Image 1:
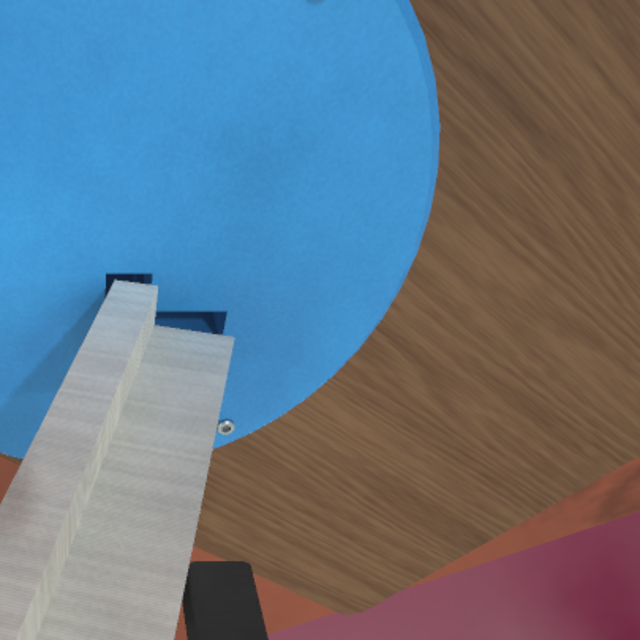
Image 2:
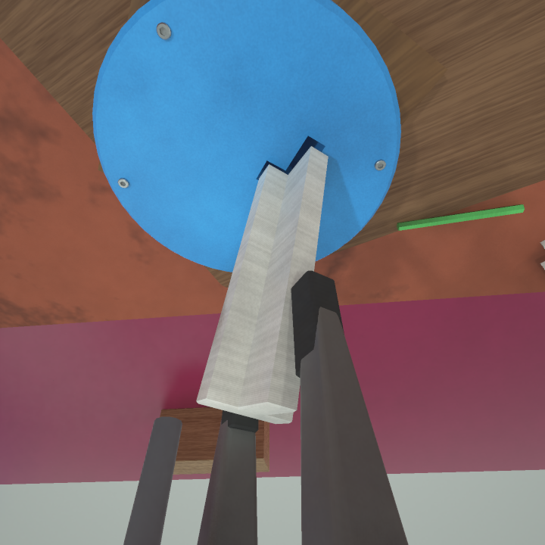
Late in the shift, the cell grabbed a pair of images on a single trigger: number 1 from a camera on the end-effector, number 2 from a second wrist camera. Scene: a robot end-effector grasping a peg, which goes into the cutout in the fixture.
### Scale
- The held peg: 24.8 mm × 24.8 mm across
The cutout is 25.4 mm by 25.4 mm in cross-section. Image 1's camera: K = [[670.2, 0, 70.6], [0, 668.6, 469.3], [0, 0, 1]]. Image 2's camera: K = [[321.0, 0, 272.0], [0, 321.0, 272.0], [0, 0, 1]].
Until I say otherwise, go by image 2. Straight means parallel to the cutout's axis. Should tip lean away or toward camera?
away
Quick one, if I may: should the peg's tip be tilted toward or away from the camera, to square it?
Away
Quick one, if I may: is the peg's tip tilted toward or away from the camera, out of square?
Toward
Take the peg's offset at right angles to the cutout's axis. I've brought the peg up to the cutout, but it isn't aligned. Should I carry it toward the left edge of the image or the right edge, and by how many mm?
The left edge, 0.8 mm
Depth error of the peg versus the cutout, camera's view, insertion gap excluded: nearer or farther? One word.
nearer
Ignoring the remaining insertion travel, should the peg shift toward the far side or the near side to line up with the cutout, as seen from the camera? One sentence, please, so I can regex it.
It should shift toward the far side.
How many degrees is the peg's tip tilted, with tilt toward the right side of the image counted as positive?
12°
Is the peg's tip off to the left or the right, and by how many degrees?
The right, 12°
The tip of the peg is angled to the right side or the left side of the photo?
It is angled to the right side.
